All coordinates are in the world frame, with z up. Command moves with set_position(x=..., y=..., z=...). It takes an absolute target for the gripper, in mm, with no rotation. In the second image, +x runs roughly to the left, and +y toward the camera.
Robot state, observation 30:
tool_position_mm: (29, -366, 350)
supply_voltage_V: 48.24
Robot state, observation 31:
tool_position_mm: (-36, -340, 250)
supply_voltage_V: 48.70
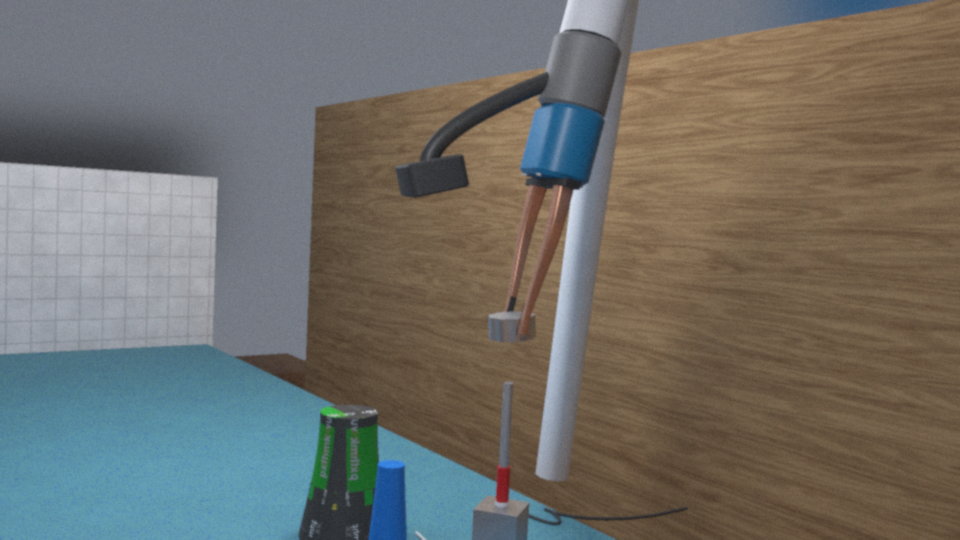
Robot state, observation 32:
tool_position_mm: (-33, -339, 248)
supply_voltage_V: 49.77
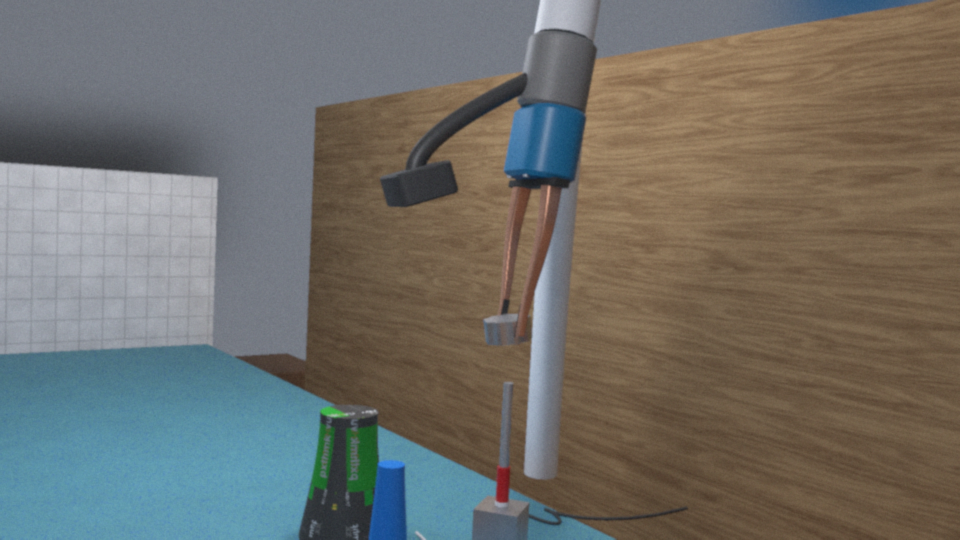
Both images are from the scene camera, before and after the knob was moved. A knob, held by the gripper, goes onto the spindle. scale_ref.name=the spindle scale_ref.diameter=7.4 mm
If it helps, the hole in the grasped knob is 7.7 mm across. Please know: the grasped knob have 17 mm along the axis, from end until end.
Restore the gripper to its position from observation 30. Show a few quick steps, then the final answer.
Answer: Now at (-33, -339, 248)
Move by (62, -27, 102)
x: -33 + 62 = 29
y: -339 - 27 = -366
z: 248 + 102 = 350
Answer: set_position(x=29, y=-366, z=350)
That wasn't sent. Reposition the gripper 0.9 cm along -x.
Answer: set_position(x=-42, y=-339, z=248)
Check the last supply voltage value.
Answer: 49.77 V
